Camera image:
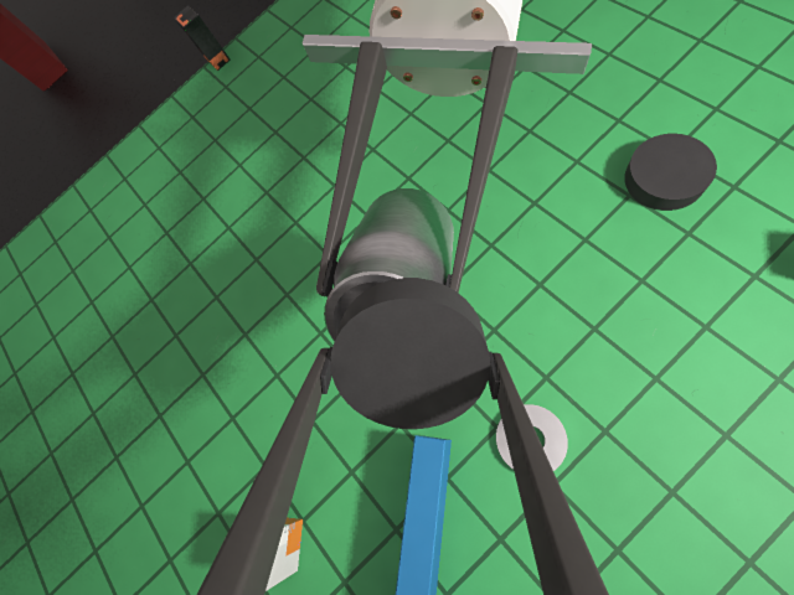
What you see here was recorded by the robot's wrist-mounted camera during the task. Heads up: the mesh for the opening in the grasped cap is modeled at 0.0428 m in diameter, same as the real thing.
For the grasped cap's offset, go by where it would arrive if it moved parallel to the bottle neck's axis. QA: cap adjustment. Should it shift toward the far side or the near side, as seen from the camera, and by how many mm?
Far side, 2.8 mm
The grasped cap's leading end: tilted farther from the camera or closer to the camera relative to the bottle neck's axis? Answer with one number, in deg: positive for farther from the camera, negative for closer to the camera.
+5
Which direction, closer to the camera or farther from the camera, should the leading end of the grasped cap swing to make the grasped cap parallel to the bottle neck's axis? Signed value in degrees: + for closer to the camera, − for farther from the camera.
+5
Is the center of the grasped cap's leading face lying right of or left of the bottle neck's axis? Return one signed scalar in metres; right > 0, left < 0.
+0.0116
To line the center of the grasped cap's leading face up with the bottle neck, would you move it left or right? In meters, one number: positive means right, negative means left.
-0.0116
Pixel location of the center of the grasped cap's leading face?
(410, 343)
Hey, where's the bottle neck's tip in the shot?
(379, 323)
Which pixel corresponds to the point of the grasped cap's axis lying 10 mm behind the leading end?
(409, 361)
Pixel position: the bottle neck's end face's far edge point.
(370, 365)
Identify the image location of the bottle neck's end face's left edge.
(326, 310)
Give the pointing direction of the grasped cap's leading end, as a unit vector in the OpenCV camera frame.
[0.04, -0.45, 0.89]
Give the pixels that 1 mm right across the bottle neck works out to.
2.8
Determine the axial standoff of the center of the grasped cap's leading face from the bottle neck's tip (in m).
0.0104 m
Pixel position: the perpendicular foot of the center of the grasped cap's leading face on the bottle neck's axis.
(374, 341)
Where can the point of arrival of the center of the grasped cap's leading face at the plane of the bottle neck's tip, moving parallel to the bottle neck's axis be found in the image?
(413, 325)
